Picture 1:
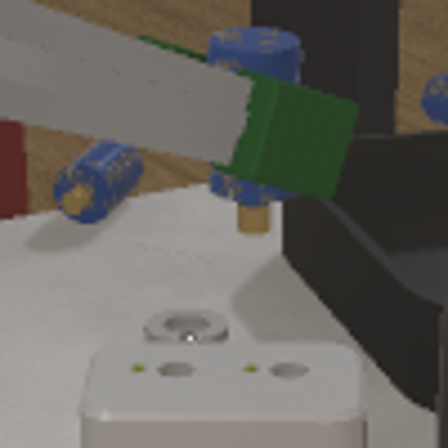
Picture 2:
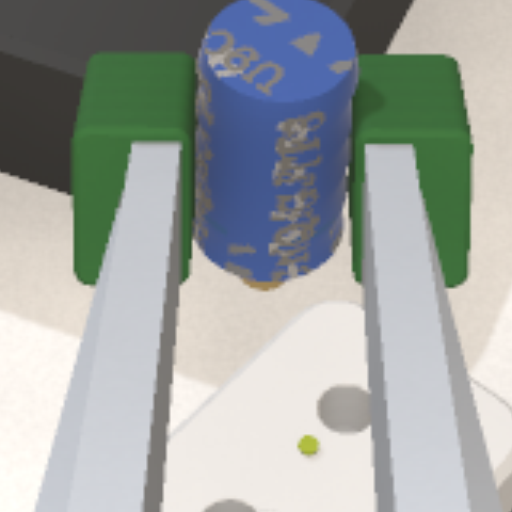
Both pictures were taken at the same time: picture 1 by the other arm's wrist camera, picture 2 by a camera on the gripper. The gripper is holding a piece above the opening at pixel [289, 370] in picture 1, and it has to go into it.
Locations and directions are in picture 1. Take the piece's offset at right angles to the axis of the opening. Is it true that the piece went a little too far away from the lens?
Yes
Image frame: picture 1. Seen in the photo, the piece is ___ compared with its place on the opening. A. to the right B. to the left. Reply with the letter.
B
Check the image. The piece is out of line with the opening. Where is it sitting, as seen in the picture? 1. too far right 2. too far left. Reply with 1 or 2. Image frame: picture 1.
2
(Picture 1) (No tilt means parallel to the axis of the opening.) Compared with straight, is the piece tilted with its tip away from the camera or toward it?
It's tilted with its tip away from the camera.
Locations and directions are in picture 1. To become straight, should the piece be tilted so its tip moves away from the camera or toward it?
It should be tilted so its tip moves toward the camera.
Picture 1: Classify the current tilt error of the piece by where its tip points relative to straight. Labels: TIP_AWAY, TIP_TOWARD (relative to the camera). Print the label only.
TIP_AWAY
